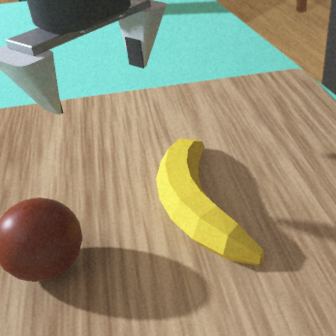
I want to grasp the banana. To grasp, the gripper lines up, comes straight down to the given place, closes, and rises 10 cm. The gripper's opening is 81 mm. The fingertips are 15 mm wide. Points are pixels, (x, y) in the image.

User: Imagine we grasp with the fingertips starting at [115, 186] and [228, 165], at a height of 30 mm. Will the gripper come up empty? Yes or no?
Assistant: Yes
